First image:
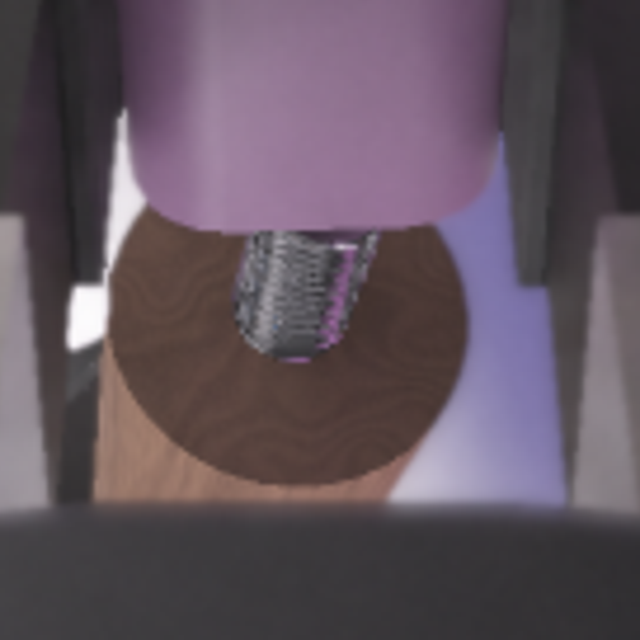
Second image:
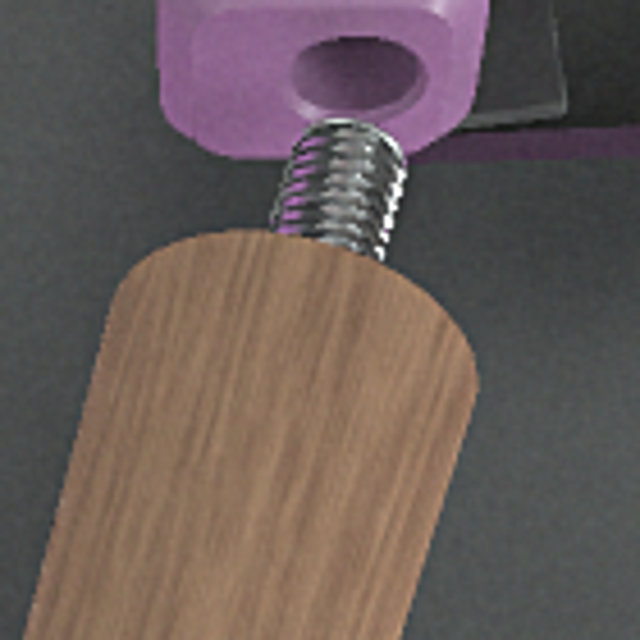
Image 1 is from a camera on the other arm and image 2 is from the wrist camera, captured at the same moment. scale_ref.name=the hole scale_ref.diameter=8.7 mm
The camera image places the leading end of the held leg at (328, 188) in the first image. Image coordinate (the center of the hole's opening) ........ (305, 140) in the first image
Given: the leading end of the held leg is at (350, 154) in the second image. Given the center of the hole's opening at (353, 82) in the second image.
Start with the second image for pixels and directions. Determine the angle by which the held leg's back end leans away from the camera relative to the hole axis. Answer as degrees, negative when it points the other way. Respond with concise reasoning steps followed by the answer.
If it were straight, the held leg would be seen about 56° from end-on
It's seen about 49° from end-on
Its back end leans 56 - 49 = 7° towards the camera, so its tip points away from the camera
So: -7
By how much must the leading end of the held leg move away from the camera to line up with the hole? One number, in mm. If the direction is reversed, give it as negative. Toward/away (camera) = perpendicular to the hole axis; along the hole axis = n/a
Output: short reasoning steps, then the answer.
The second image: tip at (350, 154), hole at (353, 82)
The first image: tip at (328, 188), hole at (305, 140)
Let g be the gap along the axis, d the offset away from the second image's camera, and s the offset to the right in the second image
s ≈ -0.2 mm
In the second image it looks 4.6 mm out along the axis: 0.82 g + 0.58 d = 4.6
In the first image it looks 1.4 mm across the axis (right is positive): 1.0 d - 0.01 s = 1.4
Solving: g = 4.6 mm, d = 1.4 mm
So: -1.4
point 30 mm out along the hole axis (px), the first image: (303, 434)
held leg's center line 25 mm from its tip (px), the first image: (274, 354)
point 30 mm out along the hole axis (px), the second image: (352, 483)
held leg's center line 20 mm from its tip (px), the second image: (281, 391)
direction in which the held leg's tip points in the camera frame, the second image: [0.27, -0.88, 0.39]
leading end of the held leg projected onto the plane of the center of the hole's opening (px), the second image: (350, 95)
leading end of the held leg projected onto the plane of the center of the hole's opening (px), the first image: (329, 137)
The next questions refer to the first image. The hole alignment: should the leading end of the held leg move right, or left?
left
